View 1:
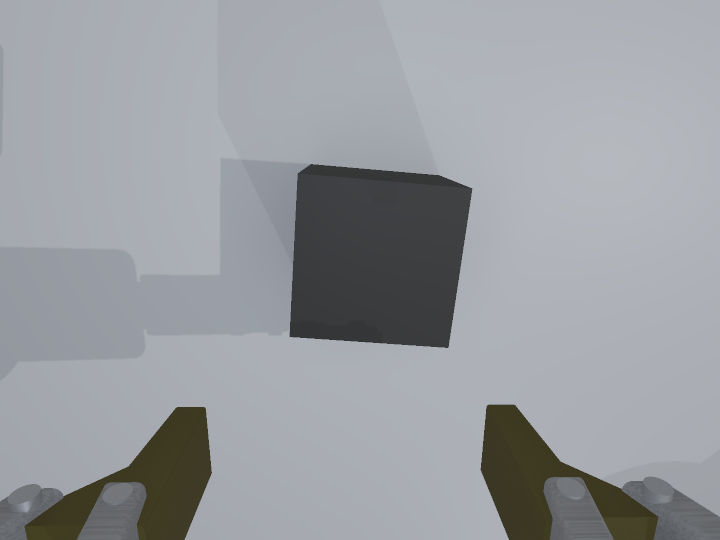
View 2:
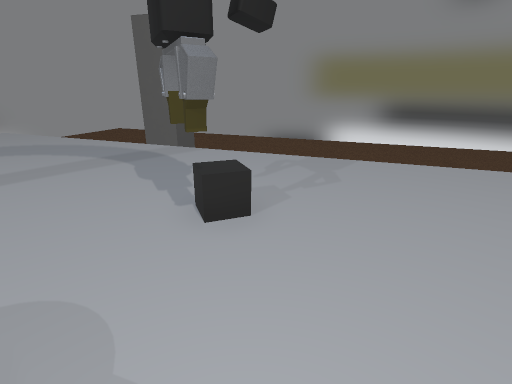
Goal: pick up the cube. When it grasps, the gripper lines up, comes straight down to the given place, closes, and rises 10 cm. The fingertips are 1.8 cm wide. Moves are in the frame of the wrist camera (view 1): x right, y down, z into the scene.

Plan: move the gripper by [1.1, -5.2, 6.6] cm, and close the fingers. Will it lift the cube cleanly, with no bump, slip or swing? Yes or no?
Yes

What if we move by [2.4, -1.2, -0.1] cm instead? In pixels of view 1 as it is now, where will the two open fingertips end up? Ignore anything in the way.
[308, 391] and [585, 389]

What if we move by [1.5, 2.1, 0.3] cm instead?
[275, 523] and [542, 519]

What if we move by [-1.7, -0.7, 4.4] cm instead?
[200, 369] and [397, 368]
